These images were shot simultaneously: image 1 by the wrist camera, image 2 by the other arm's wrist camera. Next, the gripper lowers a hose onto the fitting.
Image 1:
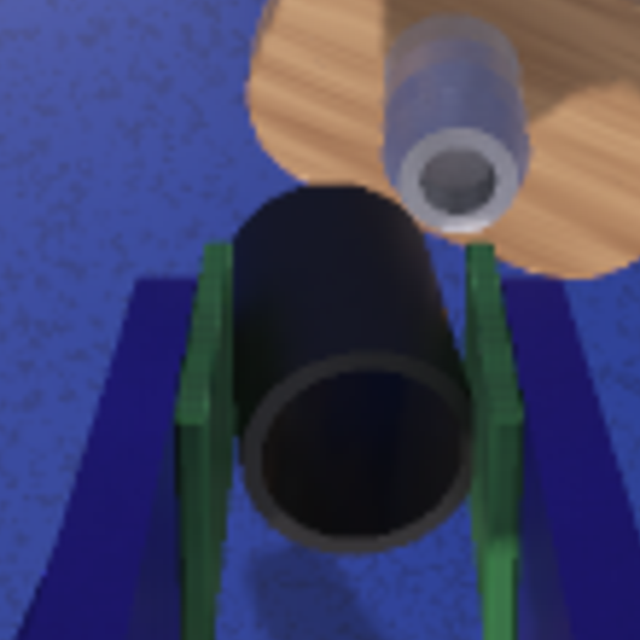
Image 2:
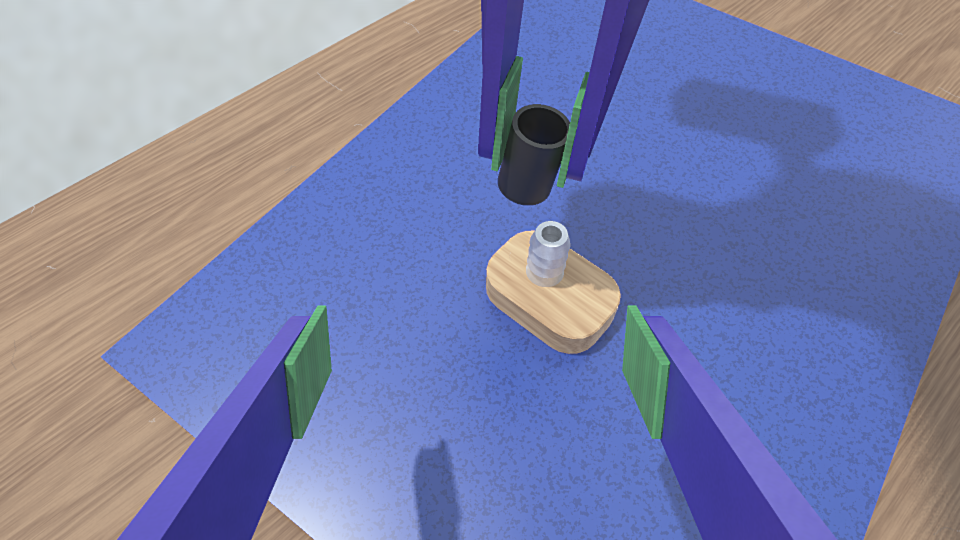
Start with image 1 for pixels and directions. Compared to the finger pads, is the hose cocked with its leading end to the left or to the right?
Left

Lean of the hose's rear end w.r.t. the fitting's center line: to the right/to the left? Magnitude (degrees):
7° right

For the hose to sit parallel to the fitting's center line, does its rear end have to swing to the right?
No

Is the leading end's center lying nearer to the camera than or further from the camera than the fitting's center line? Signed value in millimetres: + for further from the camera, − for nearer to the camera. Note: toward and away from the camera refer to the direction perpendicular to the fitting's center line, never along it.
-1.9

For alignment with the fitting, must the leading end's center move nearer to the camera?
No
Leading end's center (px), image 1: [327, 273]
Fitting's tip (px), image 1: [458, 181]
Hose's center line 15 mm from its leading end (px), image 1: [345, 367]
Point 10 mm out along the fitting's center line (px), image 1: [461, 232]
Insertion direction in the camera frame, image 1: [0.02, -0.44, 0.90]
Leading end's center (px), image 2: [524, 184]
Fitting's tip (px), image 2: [551, 233]
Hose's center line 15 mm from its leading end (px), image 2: [533, 153]
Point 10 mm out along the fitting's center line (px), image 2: [554, 216]
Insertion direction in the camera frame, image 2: [-0.01, 0.56, 0.83]
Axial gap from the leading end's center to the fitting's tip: 20.3 mm
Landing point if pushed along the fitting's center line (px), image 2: [520, 222]
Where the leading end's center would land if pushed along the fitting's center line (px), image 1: [333, 164]

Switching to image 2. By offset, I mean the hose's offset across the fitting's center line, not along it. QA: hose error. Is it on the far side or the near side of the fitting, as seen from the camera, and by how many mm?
Far side, 3.2 mm

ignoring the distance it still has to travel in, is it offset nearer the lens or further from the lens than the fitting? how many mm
further from the lens, 3.2 mm

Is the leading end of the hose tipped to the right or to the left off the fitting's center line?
Left

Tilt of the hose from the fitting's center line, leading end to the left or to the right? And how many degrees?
7° left
